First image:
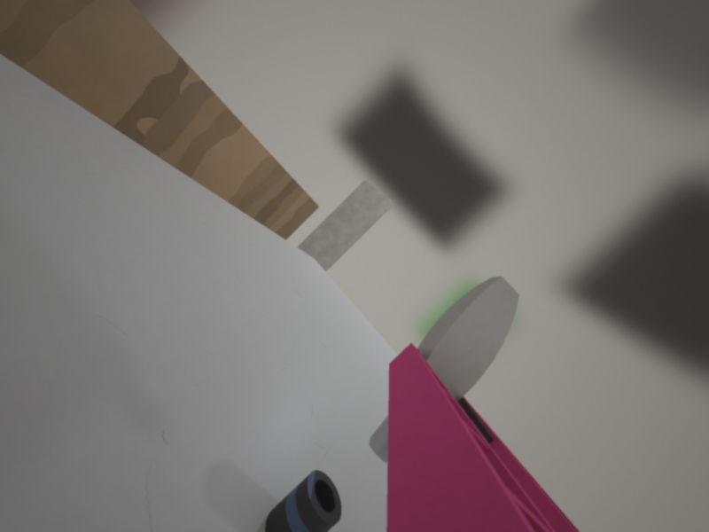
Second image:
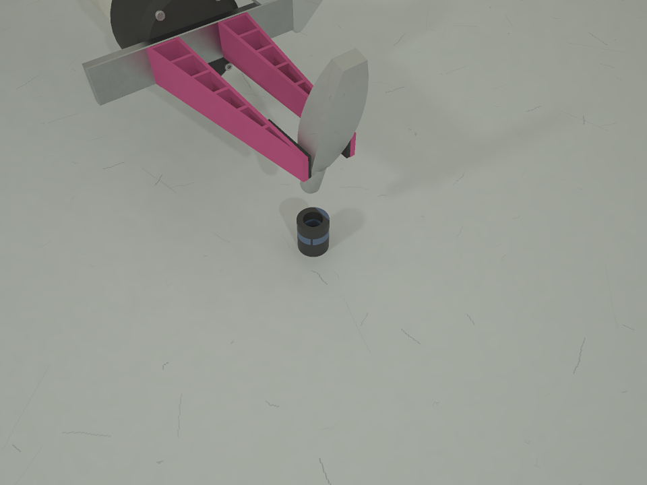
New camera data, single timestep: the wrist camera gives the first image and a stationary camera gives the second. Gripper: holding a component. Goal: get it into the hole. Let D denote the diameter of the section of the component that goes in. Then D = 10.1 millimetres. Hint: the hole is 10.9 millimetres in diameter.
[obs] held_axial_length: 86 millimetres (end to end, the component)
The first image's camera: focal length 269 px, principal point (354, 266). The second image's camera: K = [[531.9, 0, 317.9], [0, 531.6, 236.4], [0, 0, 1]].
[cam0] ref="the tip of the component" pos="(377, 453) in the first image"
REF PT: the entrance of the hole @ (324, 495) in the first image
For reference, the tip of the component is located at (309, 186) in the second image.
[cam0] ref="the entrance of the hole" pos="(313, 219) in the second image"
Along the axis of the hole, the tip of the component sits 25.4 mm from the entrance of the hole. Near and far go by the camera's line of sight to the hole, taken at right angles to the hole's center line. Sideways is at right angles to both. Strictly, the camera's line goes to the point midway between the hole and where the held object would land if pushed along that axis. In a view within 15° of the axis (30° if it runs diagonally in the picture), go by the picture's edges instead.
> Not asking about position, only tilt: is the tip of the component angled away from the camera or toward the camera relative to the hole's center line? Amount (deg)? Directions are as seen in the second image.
13° away
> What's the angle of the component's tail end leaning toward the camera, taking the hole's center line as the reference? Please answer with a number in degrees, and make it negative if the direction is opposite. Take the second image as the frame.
13
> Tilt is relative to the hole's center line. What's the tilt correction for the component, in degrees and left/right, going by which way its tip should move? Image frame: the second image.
10° right
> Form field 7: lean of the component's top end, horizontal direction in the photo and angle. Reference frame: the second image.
Right, 10°
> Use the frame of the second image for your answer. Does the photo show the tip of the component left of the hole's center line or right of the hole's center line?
left
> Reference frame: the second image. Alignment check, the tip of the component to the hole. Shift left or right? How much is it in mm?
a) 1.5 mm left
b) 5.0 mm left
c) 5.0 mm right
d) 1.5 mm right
d
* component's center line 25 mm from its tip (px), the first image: (419, 397)
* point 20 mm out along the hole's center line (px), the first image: (363, 459)
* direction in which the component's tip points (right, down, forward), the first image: [-0.68, 0.69, -0.24]
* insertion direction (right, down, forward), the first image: [-0.71, 0.70, 0.04]
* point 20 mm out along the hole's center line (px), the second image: (312, 193)
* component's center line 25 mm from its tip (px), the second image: (318, 157)
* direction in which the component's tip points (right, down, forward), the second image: [-0.18, 0.44, 0.88]
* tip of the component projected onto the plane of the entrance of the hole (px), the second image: (310, 220)
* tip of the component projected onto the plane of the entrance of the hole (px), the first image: (327, 499)
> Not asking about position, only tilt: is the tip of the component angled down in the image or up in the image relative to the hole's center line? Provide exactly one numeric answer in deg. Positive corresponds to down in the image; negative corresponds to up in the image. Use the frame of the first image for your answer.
9
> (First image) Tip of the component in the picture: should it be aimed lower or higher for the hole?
higher
